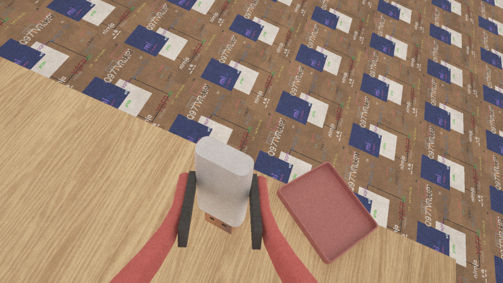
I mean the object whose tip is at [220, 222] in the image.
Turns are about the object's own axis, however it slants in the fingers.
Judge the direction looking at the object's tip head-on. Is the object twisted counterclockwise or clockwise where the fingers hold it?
Counterclockwise
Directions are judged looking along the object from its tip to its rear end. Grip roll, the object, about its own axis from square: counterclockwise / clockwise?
Counterclockwise
